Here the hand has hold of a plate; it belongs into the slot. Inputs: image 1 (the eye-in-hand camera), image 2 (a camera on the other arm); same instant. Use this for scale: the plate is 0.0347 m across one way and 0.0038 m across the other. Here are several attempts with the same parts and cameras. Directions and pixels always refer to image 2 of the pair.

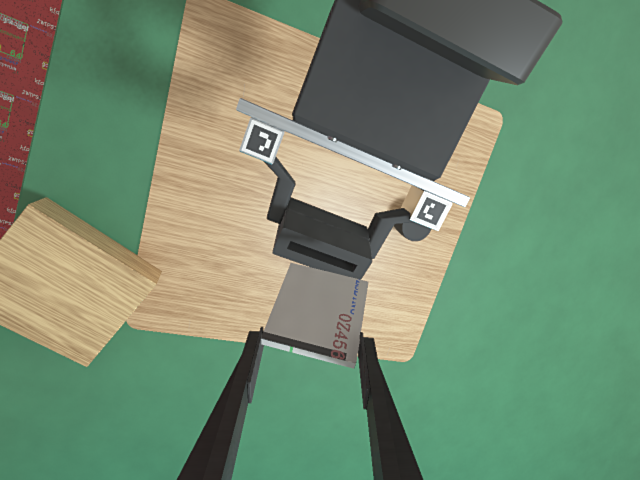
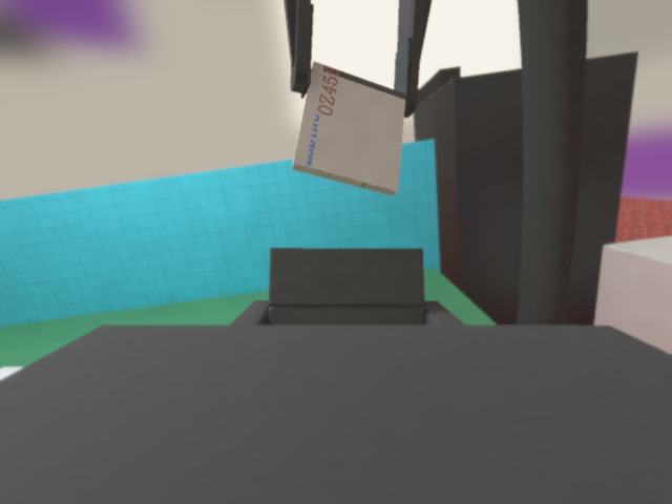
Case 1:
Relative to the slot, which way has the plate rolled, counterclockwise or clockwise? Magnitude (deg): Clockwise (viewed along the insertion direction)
Counterclockwise, 15.0°
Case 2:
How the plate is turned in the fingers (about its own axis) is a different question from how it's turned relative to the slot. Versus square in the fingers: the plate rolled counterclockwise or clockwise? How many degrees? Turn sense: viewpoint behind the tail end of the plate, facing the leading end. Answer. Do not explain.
Clockwise, 4.6°
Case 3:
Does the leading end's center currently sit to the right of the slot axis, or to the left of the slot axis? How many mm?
0.0 mm
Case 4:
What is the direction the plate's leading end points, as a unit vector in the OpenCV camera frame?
[-0.13, 0.95, -0.27]

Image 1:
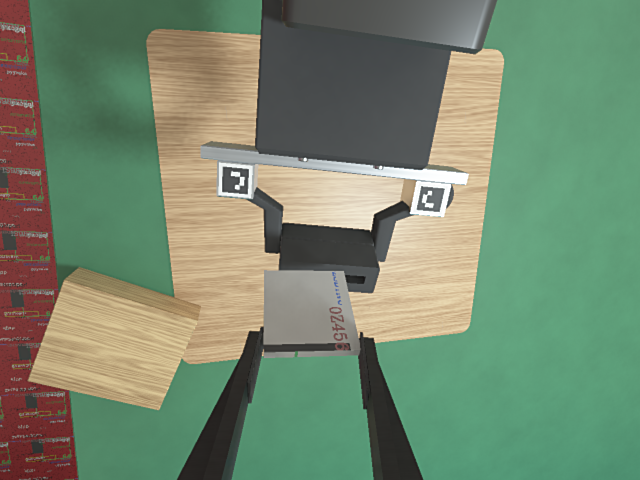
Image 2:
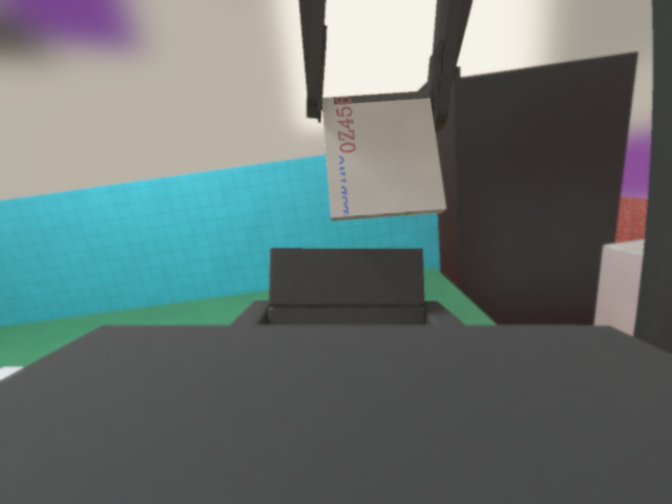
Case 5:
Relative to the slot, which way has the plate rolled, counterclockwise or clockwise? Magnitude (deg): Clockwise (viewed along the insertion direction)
Counterclockwise, 0.4°
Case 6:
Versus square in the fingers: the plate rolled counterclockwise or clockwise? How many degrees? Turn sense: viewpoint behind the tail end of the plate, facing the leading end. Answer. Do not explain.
Clockwise, 4.3°
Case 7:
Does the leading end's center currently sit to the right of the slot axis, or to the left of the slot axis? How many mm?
Right, 13.5 mm
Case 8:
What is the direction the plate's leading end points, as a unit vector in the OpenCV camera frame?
[0.08, 0.98, -0.16]
